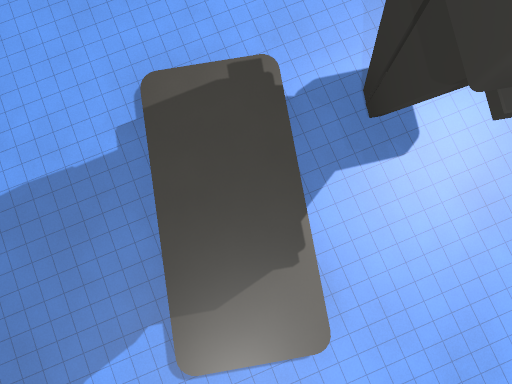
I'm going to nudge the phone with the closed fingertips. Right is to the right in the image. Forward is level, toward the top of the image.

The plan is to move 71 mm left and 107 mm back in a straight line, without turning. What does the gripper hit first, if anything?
The phone
